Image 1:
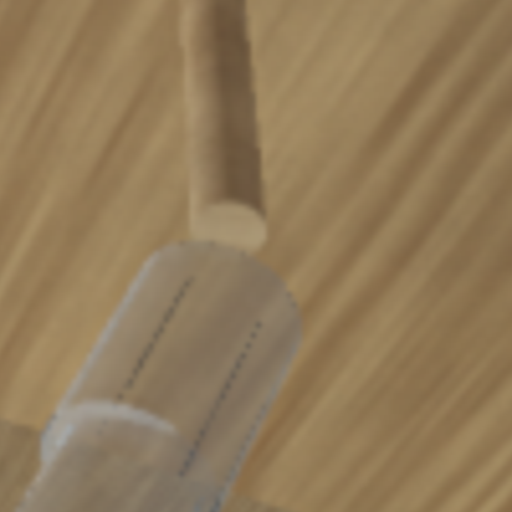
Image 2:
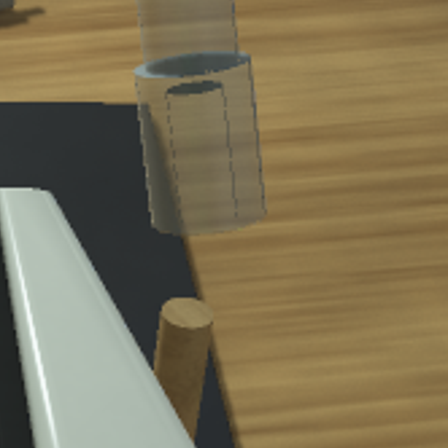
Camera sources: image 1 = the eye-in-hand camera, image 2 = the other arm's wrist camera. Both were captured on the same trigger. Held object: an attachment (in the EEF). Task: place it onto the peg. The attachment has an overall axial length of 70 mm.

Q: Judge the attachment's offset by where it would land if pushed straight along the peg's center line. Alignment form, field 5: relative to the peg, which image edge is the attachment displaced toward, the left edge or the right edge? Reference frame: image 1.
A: Left edge
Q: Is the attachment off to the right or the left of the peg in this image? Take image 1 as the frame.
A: The left
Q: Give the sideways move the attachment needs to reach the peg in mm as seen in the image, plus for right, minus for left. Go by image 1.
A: +1.1 mm
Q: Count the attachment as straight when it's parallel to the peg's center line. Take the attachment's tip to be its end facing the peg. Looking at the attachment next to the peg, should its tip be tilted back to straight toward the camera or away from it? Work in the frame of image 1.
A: Its tip should be tilted back toward the camera.
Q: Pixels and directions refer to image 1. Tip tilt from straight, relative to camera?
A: 4° away from the camera.
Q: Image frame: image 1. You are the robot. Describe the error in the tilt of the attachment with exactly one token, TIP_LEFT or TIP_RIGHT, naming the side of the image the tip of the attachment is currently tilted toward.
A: TIP_RIGHT
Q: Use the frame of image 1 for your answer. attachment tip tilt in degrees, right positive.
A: 21
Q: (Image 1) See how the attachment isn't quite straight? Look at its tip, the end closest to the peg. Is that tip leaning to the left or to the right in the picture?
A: Right
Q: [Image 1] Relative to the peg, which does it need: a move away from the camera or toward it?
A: away
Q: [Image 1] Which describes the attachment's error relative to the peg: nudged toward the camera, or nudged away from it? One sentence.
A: It's nudged toward the camera.
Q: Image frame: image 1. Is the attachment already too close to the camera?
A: Yes
